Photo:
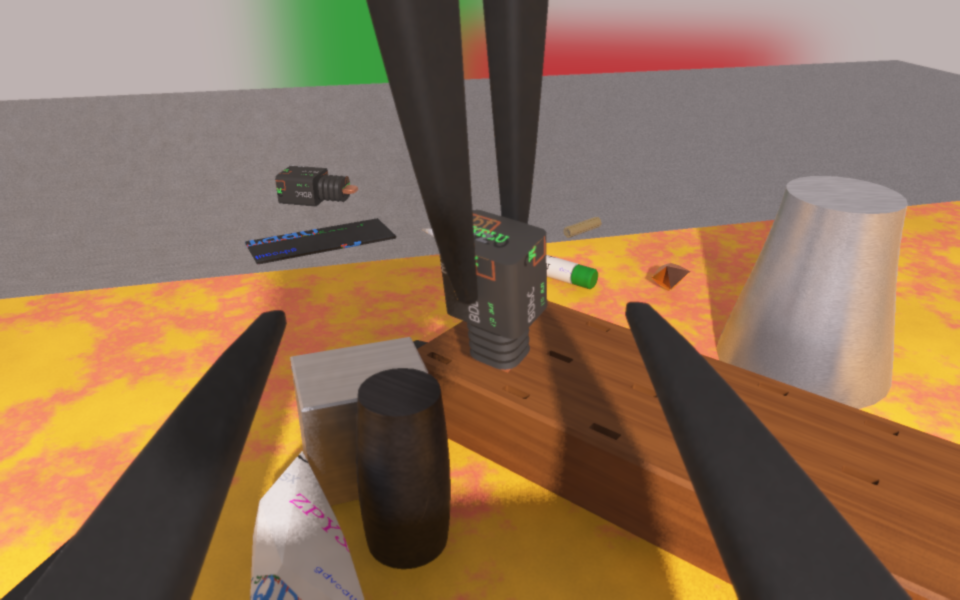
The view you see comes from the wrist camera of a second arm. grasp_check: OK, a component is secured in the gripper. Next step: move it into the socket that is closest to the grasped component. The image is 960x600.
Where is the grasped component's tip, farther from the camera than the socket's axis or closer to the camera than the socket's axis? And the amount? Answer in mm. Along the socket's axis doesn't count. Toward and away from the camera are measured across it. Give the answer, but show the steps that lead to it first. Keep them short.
Leading end at [501, 367], socket at [515, 391]
Gap along the axis ≈ 15.4 mm
Pushed straight in, it lands at [500, 403]
Its miss has a component of 12.1 px closer to the camera
Scale that way ≈ 1.65 px/mm
Offset = 12.1 / 1.65 = 7.3 mm
Final answer: 7.3 mm closer
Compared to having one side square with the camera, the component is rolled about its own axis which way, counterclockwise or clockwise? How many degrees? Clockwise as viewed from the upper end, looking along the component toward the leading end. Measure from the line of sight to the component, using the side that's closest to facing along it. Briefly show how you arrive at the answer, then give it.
Across its leading end, its midline runs from [492, 363] to [509, 370]
Square to the camera, that would run from [490, 367] to [511, 366]
So it's rolled about 36° clockwise
Final answer: 36° clockwise
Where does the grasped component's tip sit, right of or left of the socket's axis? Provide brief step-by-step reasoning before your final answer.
Leading end at [501, 367], socket at [515, 391]
Gap along the axis ≈ 15.4 mm
Pushed straight in, it lands at [500, 403]
Its miss has a component of 15.3 px left
Scale that way ≈ 2.8 px/mm
Offset = 15.3 / 2.8 = 5.5 mm
Final answer: left
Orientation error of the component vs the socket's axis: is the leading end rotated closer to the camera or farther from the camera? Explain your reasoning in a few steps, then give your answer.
If it were straight, the component would be seen about 56° from end-on
It's seen about 46° from end-on
Its upper end leans 56 - 46 = 10° closer to the camera, so its leading end points farther from the camera
Final answer: farther
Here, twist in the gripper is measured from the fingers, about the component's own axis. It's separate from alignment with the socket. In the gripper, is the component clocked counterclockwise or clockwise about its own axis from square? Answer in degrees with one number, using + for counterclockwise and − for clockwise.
0
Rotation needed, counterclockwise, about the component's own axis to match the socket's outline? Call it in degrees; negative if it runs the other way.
-3
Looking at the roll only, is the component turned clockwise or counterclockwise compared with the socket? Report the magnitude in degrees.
3° counterclockwise
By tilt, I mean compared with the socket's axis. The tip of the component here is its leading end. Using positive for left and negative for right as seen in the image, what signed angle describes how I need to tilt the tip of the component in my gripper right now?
4°
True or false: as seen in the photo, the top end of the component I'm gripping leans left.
True
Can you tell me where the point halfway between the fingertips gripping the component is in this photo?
[492, 278]
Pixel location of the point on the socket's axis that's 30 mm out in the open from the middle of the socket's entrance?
[518, 320]
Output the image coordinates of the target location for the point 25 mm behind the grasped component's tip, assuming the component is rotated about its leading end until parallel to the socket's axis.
[502, 303]
